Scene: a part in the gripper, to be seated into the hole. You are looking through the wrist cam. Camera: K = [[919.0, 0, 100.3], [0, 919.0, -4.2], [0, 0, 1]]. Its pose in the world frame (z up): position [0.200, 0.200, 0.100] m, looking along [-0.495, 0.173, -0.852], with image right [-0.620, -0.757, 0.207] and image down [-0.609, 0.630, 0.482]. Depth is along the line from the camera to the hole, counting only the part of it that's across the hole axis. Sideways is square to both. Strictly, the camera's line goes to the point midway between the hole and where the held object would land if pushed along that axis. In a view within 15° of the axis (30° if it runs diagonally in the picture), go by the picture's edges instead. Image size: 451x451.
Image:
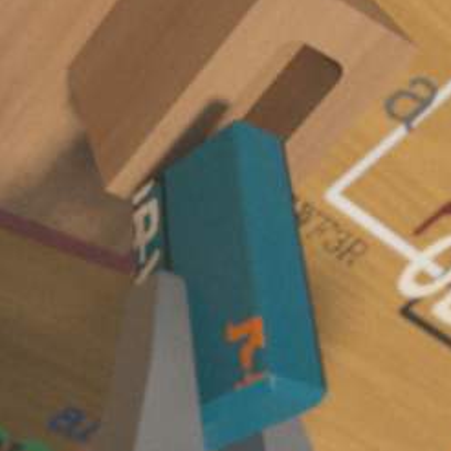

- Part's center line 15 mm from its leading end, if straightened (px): (265, 289)
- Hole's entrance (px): (262, 120)
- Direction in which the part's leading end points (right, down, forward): [-0.01, -0.72, 0.70]
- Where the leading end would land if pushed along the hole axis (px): (196, 146)
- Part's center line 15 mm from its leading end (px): (221, 325)

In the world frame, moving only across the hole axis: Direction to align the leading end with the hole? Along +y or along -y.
-y

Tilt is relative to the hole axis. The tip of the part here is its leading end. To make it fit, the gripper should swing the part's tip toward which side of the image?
Left

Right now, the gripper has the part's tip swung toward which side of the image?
Right

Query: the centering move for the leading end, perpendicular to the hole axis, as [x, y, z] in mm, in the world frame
[-2.4, -6.1, 0.0]

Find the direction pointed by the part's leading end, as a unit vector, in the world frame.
[0.10, -0.33, -0.94]
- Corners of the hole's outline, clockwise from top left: (289, 34), (350, 68), (238, 197), (176, 170)
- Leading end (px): (204, 162)
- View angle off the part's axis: 56.5°

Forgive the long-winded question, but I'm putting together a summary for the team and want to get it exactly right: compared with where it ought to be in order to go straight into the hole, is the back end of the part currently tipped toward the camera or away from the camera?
Away

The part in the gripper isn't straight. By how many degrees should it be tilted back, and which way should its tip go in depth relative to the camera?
10.3°, tip away from the camera

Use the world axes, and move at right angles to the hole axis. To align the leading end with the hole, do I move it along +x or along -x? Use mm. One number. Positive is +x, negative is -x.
-2

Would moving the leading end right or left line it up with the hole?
Right

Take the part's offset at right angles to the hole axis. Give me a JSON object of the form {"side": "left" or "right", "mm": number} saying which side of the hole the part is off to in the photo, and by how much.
{"side": "left", "mm": 6}
